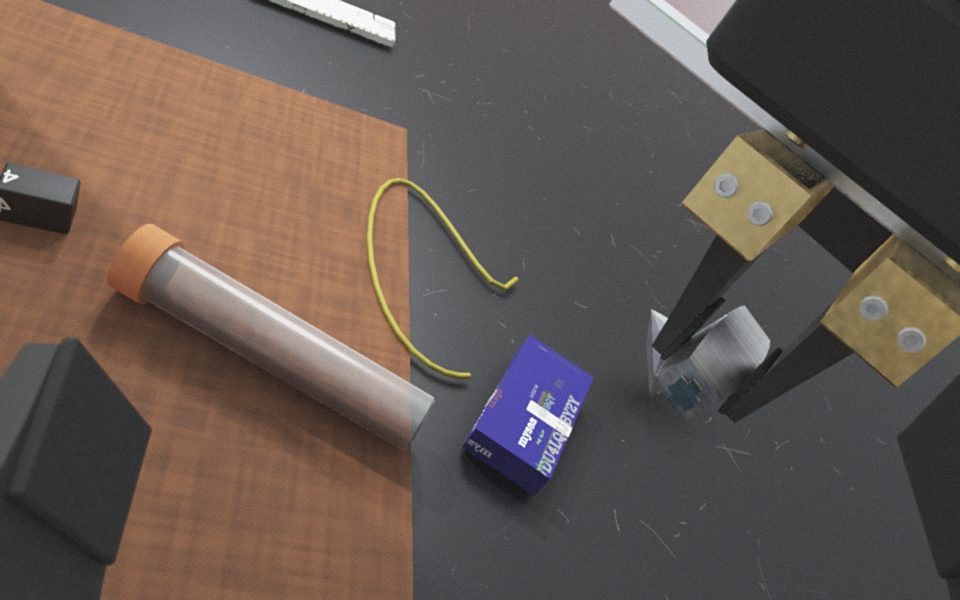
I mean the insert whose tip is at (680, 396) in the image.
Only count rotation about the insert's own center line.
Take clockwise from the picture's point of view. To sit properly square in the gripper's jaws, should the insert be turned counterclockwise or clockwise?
Counterclockwise
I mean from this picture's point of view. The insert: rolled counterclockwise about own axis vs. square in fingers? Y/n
No
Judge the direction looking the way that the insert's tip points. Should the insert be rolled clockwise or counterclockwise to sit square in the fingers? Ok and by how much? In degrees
13 degrees clockwise
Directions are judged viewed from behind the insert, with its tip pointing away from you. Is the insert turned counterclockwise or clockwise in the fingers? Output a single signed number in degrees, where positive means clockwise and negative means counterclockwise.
-13
